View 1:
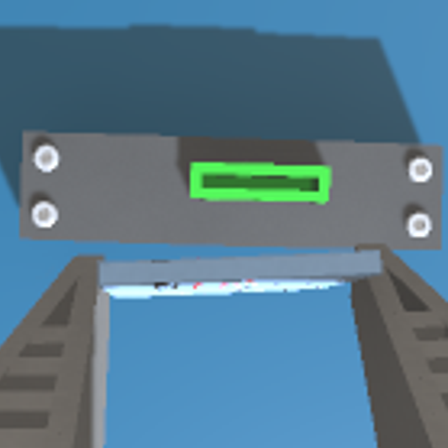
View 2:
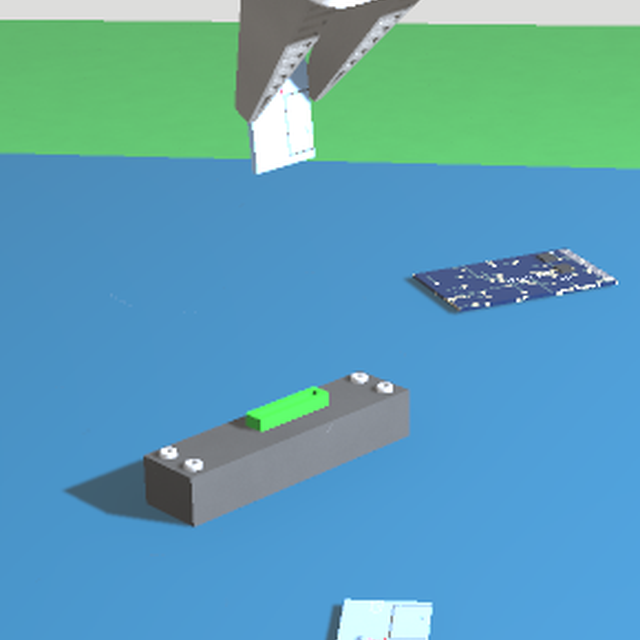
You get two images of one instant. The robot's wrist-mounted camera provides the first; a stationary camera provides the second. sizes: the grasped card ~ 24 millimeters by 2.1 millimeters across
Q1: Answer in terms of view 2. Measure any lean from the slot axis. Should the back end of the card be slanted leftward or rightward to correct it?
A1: It should be slanted rightward.
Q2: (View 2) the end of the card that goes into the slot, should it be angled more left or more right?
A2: left
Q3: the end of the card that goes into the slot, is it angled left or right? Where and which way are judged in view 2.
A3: right
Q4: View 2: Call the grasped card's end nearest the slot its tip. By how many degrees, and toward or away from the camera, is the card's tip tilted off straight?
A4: 6 degrees, toward the camera.
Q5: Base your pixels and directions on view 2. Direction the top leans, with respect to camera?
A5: Away from the camera.
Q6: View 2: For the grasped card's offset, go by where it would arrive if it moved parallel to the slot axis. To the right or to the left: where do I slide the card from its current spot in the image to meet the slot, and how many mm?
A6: To the left, 1 mm
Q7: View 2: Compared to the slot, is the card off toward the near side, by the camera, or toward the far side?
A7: Toward the near side, 19 mm.
